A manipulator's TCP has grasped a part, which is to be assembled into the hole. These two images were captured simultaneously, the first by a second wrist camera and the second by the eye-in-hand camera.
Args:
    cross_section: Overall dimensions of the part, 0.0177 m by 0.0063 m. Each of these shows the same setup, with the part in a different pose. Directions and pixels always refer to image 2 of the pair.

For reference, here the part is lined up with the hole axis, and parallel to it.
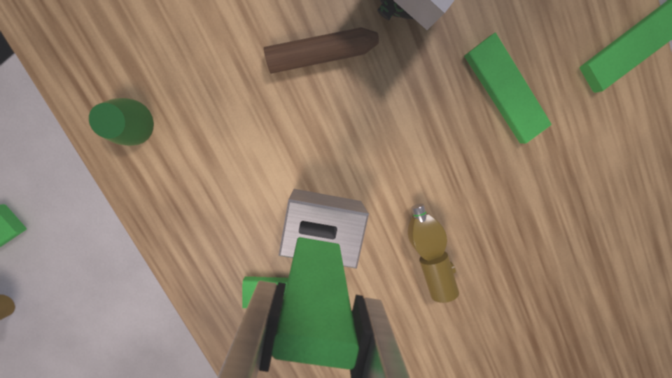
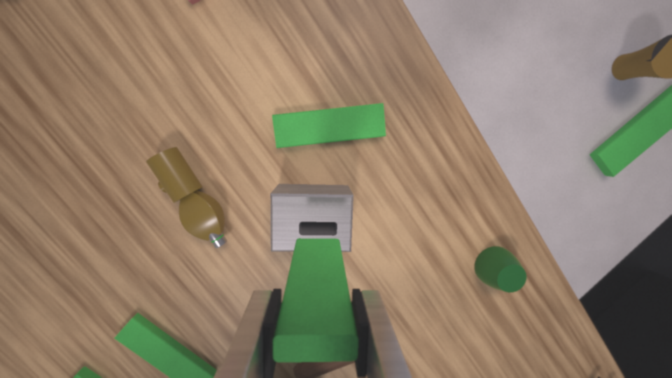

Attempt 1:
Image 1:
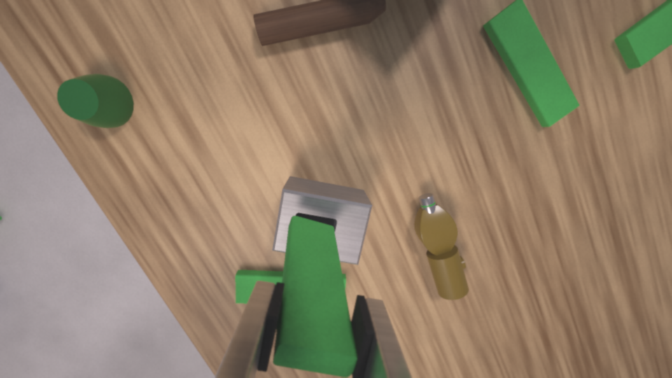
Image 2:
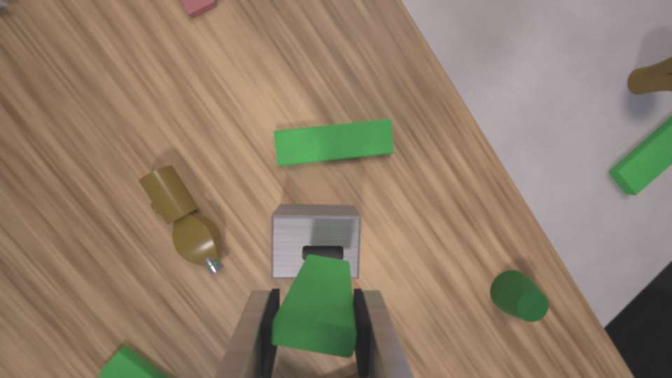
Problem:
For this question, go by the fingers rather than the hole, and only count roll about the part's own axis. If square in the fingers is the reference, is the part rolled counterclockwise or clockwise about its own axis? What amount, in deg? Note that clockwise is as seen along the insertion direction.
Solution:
clockwise, 8°
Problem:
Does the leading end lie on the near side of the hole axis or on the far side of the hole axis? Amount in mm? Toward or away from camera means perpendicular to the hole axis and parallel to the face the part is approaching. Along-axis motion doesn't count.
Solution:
far side, 1.6 mm
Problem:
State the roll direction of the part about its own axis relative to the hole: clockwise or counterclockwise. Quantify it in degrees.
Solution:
clockwise, 8°
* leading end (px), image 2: [327, 265]
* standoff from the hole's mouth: 10.2 mm

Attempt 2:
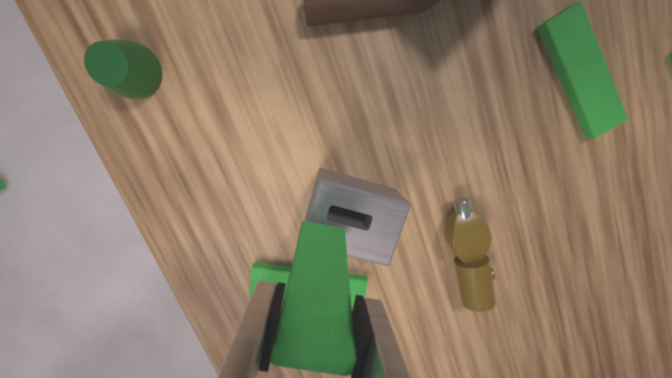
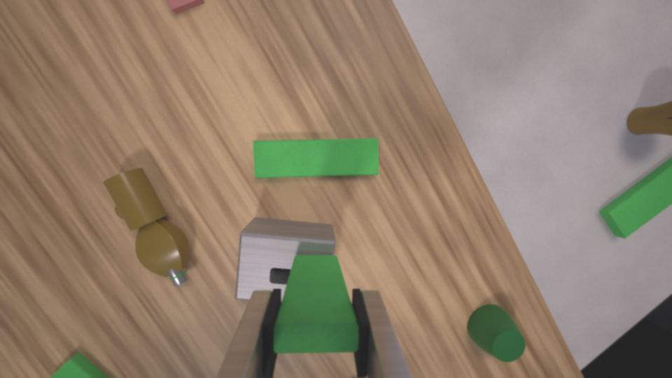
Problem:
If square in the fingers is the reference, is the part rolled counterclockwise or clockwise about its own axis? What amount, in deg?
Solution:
0°
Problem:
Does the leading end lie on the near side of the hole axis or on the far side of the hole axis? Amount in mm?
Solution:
near side, 7.8 mm
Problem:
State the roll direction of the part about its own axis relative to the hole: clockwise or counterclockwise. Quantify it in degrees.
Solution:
counterclockwise, 5°
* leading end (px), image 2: [316, 263]
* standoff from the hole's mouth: 1.9 mm

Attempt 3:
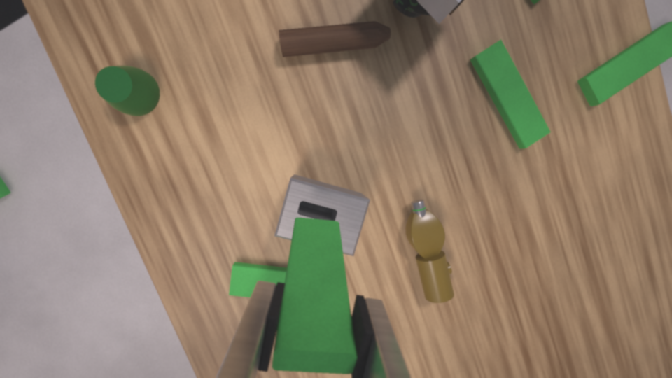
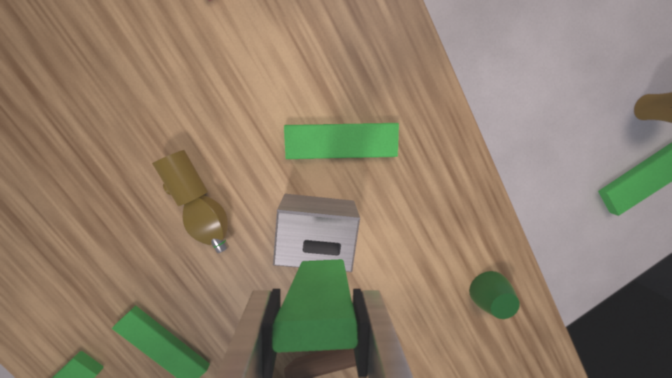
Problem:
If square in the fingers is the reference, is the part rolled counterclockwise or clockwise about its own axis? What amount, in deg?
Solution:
counterclockwise, 4°
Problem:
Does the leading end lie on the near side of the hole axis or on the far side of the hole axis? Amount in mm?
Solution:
near side, 1.7 mm
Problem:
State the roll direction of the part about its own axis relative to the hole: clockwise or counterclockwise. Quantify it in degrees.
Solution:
counterclockwise, 9°
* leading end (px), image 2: [322, 267]
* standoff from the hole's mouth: 21.8 mm

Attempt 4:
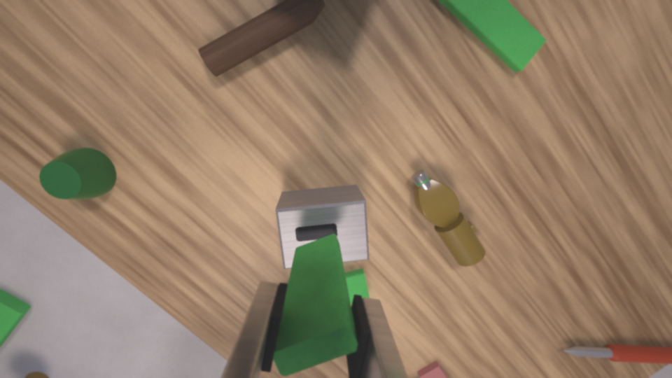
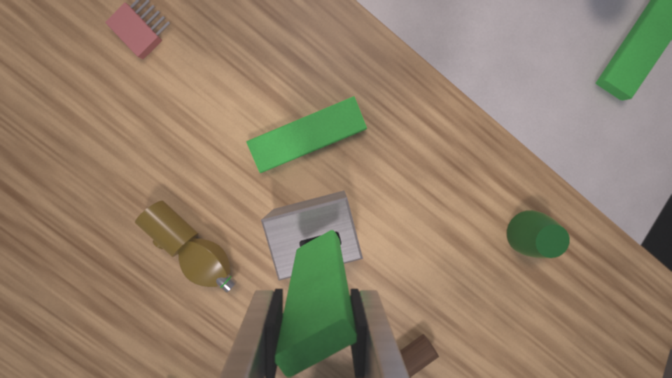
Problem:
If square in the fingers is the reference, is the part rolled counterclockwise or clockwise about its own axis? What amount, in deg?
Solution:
counterclockwise, 31°
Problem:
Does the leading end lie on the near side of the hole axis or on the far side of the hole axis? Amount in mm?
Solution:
near side, 1.9 mm
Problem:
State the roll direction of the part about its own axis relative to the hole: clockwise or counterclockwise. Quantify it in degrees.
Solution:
counterclockwise, 15°
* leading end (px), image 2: [317, 245]
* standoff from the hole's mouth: 10.5 mm

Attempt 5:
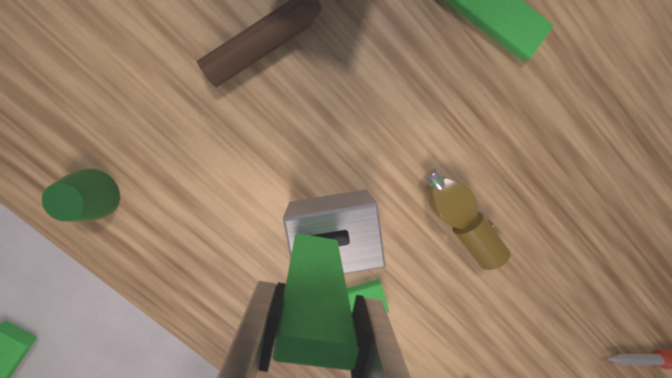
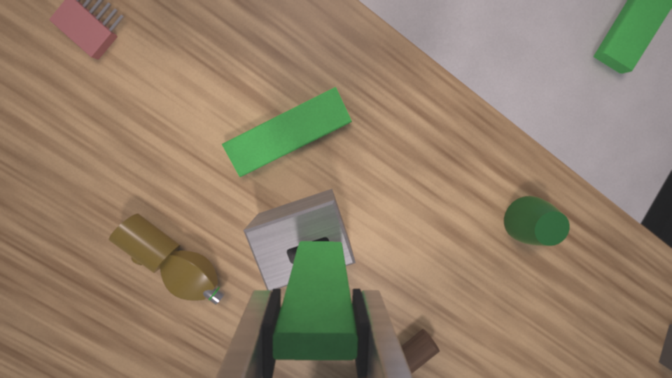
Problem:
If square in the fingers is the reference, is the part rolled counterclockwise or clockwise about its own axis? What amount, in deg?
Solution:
0°
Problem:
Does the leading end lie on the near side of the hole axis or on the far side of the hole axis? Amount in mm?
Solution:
near side, 1.7 mm
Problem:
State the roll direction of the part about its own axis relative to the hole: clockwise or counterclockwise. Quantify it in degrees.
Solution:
clockwise, 20°
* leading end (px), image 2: [320, 248]
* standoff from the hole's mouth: 2.1 mm
